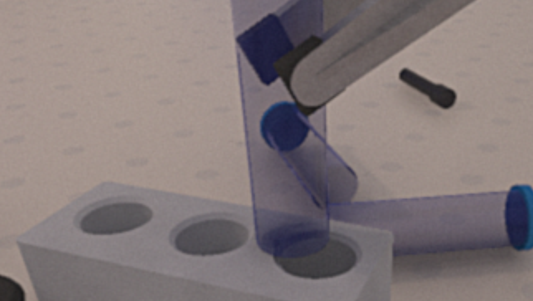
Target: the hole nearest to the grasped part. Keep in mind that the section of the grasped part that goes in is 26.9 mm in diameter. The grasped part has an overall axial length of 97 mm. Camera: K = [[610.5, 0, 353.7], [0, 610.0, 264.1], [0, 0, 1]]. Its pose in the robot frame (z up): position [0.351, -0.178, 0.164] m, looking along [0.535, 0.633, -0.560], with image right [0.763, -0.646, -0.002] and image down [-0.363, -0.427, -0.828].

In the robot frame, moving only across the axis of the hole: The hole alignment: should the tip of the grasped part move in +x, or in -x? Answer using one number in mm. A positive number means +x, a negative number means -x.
1.5
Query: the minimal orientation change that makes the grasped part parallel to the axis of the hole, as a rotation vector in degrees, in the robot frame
[0, 0, 0]
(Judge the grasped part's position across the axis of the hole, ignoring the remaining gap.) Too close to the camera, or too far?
Too far.
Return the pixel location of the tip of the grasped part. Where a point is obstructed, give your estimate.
(293, 240)
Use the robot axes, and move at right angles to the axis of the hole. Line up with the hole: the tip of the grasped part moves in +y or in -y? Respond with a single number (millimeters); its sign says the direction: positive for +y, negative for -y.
-12.9
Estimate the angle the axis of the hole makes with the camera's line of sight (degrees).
57°
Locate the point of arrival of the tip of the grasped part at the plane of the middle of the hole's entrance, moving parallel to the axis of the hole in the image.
(293, 240)
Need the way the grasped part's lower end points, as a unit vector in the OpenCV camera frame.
[0.00, 0.83, 0.56]
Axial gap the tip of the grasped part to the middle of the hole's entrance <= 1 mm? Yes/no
Yes
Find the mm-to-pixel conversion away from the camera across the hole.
1.5
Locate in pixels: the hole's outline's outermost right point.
(356, 251)
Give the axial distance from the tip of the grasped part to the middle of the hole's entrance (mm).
0.1 mm
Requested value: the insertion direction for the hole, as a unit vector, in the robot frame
[0.00, 0.00, -1.00]
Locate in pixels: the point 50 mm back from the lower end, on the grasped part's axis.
(284, 108)
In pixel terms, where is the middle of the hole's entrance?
(317, 253)
